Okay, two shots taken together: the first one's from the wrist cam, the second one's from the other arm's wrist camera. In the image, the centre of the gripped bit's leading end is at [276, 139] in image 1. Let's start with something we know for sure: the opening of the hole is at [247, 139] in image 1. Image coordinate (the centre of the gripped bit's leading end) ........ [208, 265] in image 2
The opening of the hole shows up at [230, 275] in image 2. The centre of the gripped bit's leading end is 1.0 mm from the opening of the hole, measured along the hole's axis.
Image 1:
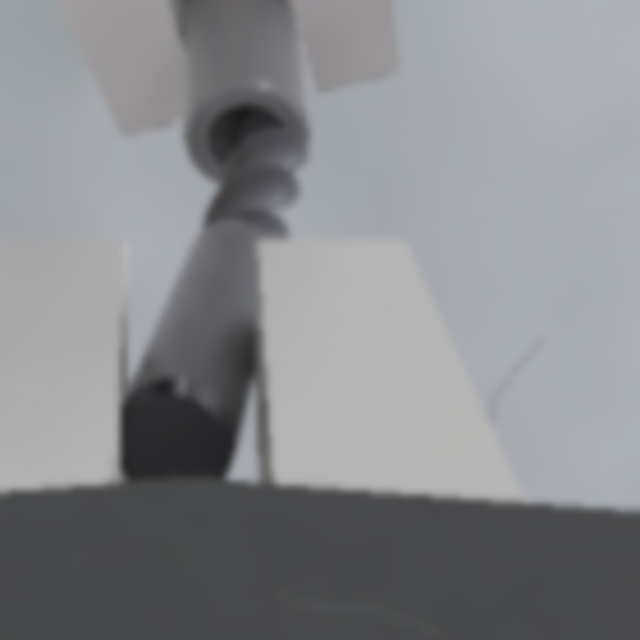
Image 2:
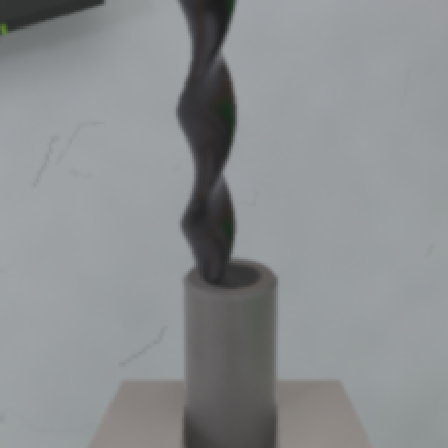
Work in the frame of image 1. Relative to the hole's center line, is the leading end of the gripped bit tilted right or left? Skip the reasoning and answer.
Right
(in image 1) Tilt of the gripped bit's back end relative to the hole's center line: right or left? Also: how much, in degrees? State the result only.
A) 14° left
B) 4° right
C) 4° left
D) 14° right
C
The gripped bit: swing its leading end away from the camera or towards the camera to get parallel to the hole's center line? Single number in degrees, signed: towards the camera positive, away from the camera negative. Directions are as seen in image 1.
21
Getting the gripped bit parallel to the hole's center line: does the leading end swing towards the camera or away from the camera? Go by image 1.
Towards
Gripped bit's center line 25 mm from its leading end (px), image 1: [248, 220]
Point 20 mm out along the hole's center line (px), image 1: [255, 318]
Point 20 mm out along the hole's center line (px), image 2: [230, 53]
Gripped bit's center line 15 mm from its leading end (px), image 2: [206, 131]
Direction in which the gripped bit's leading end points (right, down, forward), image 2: [-0.01, 0.77, 0.63]
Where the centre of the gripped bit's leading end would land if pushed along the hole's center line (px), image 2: [208, 275]
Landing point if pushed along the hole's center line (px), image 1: [275, 132]
